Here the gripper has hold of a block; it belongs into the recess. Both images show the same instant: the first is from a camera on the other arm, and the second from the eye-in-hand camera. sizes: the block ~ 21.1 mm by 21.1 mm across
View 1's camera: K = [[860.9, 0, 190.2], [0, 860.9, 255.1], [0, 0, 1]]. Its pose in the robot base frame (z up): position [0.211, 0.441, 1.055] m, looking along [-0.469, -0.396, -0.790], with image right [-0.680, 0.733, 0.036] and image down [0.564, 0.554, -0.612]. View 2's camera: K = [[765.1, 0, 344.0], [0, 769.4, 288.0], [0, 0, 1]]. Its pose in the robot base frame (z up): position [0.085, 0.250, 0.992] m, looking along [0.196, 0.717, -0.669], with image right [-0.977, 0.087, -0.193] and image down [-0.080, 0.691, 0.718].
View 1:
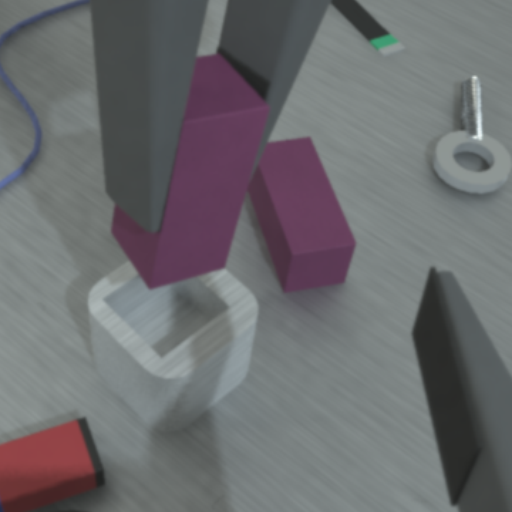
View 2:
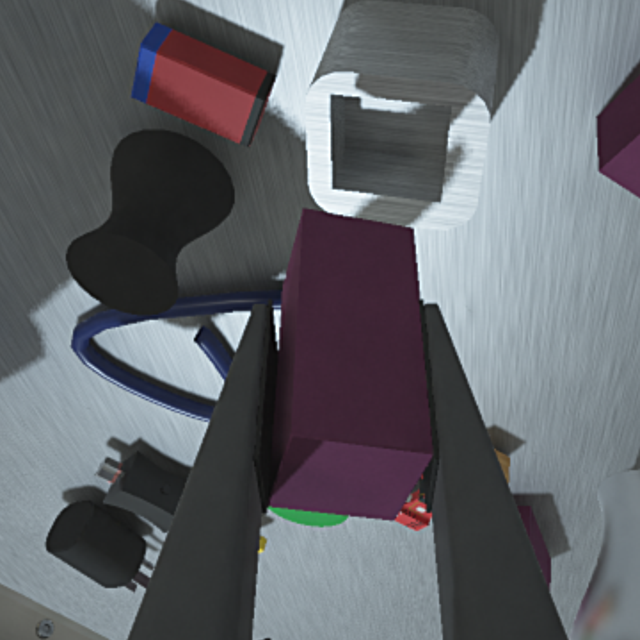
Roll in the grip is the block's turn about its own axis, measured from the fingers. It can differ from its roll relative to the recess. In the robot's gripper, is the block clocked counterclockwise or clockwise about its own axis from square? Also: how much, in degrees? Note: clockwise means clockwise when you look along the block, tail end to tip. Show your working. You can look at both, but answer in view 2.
Across its tip, its midline runs from (292, 247) to (397, 266)
Square in the fingers, that would run from (291, 257) to (400, 256)
So it's rolled about 14° clockwise
Answer: 14° clockwise
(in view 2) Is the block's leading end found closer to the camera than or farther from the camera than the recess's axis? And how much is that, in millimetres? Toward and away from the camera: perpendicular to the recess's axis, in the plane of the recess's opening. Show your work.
View 2: tip at (345, 257), recess at (387, 150)
View 1: tip at (167, 251), recess at (165, 302)
Let g be the gap along the axis, d the offset away from view 2's camera, and s the offset to the right in view 2
s ≈ -2.7 mm
In view 2 it looks 21.5 mm out along the axis: 0.61 g + 0.79 d + 0.01 s = 21.5
In view 1 it looks 12.8 mm out along the axis: 0.57 g - 0.7 d + 0.44 s = 12.8
Solving: g = 29.8 mm, d = 4.3 mm
Answer: 4.3 mm farther
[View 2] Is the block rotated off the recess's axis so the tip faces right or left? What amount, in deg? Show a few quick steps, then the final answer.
Tip at (345, 257)
30 mm back along its center line: (346, 382)
If it were straight, that would be at (311, 381)
The difference has a component of 34.0 px right
At about 5.98 px/mm, that's 34.0 / 5.98 = 5.7 mm
Its tail end leans asin(5.7 / 30) = 11° that way, so its tip points left
Answer: 11° left
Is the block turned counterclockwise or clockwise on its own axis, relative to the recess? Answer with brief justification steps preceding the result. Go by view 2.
Across its tip, its midline runs from (292, 247) to (397, 266)
Matched to the recess, that would run from (291, 257) to (400, 256)
So it's rolled about 14° clockwise
Answer: clockwise
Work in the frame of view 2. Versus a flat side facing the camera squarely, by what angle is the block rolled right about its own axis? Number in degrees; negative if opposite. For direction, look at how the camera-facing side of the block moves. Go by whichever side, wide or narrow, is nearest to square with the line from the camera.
+14
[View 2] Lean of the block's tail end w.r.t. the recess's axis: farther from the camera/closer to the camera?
closer
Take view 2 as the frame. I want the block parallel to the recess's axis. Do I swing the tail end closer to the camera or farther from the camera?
farther
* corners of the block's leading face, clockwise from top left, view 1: (110, 232), (183, 214), (224, 269), (149, 291)
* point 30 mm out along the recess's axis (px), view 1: (167, 234)
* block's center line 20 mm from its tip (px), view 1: (180, 189)
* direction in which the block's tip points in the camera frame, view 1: [-0.17, 0.71, 0.68]
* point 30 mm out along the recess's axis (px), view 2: (363, 245)
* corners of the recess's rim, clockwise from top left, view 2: (329, 93), (451, 106), (441, 202), (331, 189)
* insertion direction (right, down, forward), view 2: [0.19, -0.72, 0.67]
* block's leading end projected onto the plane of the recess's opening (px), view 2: (371, 162)
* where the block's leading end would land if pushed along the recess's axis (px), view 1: (165, 318)
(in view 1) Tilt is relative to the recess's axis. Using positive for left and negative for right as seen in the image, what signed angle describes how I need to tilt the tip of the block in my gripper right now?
-8°
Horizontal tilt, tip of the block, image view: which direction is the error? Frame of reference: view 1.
Left
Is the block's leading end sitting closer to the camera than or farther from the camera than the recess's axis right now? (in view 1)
closer
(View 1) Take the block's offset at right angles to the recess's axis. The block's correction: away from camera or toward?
Away from the camera.
